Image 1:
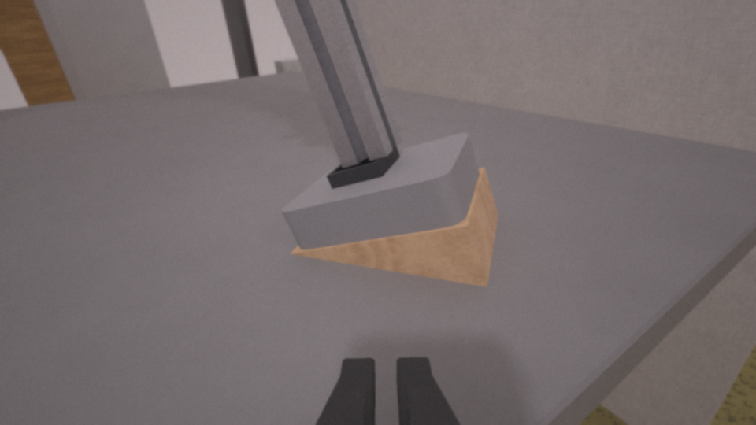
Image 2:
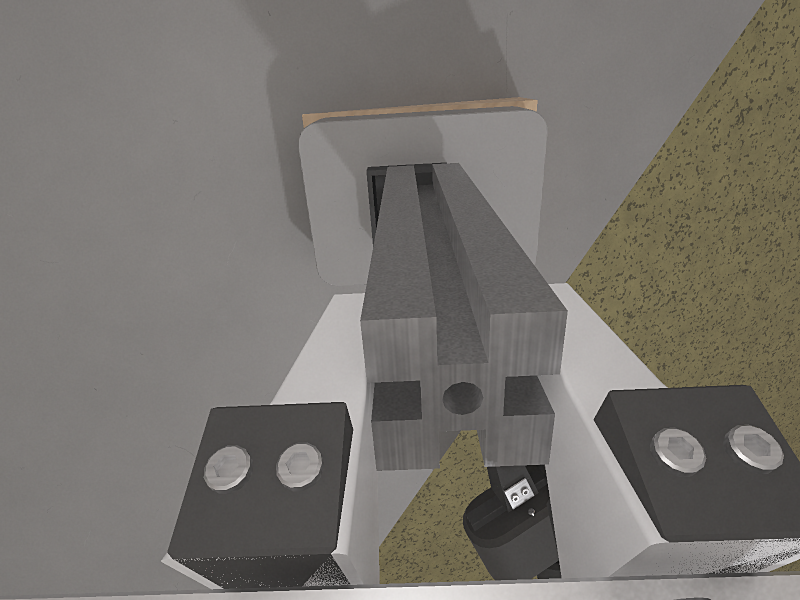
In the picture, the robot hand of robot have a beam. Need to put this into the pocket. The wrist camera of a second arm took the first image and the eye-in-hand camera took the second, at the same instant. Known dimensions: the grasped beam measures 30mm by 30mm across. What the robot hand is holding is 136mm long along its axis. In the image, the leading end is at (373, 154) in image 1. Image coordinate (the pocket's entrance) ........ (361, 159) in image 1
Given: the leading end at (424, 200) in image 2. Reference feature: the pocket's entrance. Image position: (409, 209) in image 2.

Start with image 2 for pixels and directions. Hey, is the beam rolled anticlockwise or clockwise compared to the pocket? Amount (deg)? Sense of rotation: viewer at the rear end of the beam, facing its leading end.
0°

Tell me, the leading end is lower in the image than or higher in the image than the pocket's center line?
higher

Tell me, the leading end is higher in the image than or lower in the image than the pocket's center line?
higher

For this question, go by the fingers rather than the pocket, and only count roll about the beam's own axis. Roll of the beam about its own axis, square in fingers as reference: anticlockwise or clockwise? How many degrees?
0°

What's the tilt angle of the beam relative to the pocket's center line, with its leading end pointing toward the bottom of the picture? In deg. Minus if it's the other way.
1
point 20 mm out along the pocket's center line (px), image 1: (349, 128)
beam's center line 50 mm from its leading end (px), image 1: (342, 73)
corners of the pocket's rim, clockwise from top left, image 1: (330, 173), (350, 156), (391, 145), (374, 161)
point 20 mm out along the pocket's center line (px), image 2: (410, 222)
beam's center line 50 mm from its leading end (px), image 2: (431, 235)
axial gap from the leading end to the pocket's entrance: 0.3 mm
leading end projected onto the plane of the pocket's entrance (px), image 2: (424, 200)
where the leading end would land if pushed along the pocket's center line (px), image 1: (373, 154)

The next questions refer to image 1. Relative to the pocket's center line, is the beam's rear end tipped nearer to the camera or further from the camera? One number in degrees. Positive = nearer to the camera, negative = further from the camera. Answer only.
-1
